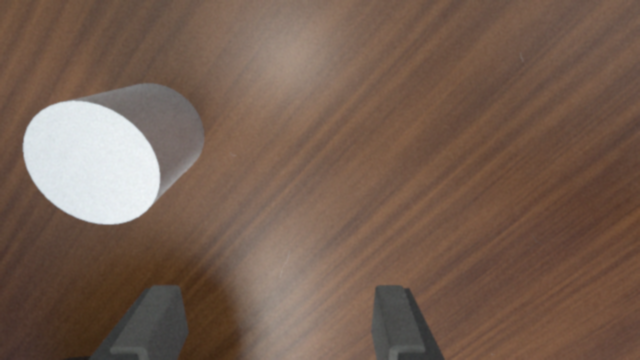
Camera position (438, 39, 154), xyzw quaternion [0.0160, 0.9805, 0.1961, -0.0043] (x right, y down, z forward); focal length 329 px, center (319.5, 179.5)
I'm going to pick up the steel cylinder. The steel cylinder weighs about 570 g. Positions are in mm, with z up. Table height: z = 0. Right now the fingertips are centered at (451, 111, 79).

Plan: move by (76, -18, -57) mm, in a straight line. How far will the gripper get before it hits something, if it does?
About 52 mm

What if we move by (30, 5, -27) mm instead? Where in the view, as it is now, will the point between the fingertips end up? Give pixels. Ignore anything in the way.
(206, 269)

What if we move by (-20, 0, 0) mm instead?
(348, 307)

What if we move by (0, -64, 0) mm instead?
(256, 84)

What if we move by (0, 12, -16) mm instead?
(286, 301)
